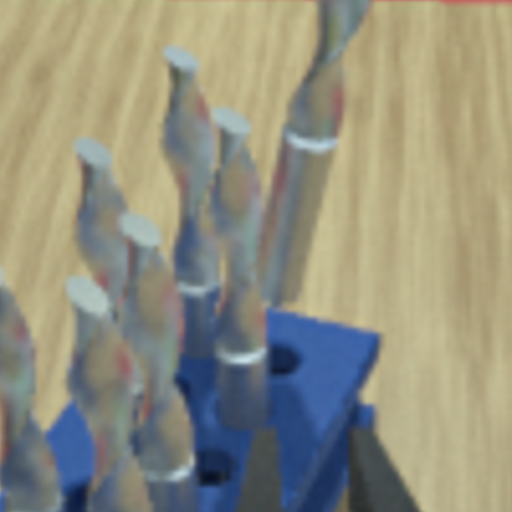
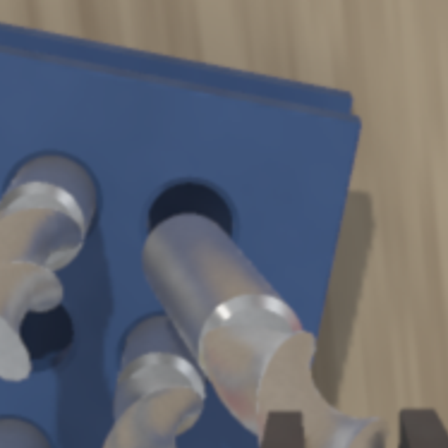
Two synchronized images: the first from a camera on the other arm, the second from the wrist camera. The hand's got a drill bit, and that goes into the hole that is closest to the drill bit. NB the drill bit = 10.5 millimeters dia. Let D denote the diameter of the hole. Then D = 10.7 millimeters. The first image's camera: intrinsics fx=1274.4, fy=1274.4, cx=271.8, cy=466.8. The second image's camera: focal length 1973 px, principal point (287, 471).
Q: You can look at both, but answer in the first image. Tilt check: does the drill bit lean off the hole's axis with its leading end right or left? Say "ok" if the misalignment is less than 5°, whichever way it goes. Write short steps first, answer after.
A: Leading end at (273, 293)
50 mm back along its center line: (323, 75)
If it were straight, that would be at (269, 63)
The difference has a component of 54.0 px right
At about 5.7 px/mm, that's 54.0 / 5.7 = 9.5 mm
Its rear end leans asin(9.5 / 50) = 11° that way, so its leading end points left
Answer: left
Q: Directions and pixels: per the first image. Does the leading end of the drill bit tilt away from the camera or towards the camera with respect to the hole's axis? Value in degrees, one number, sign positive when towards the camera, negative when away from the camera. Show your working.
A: If it were straight, the drill bit would be seen about 53° from end-on
It's seen about 51° from end-on
Its rear end leans 53 - 51 = 2° towards the camera, so its leading end points away from the camera
Answer: -2
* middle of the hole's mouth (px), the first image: (274, 358)
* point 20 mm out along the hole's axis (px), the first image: (273, 281)
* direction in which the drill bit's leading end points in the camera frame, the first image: [-0.17, 0.66, 0.73]
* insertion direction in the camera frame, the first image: [0.02, 0.71, 0.70]
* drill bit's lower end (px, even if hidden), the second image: (185, 257)
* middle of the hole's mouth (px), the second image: (189, 226)
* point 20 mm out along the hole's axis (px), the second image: (184, 262)
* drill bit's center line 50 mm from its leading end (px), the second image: (277, 381)
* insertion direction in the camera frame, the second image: [-0.02, -0.32, 0.95]
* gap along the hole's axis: 17.2 mm
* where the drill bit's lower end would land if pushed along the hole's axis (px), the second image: (189, 226)
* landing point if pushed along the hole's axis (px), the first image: (274, 358)
